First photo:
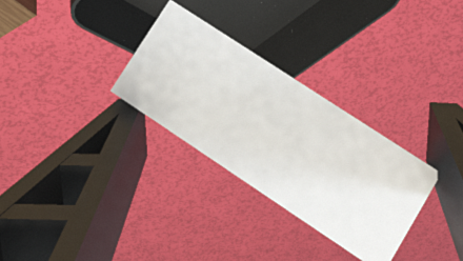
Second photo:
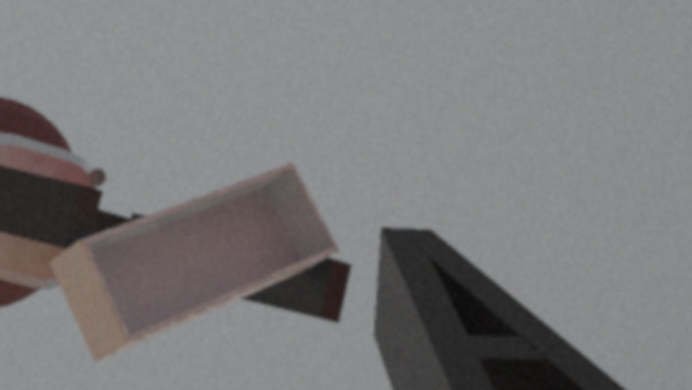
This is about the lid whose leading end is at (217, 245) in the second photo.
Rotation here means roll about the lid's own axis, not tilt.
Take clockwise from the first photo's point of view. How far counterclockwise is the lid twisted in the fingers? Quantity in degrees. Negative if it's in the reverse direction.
-32

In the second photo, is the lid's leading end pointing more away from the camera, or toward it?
toward

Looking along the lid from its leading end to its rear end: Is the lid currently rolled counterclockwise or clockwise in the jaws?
counterclockwise
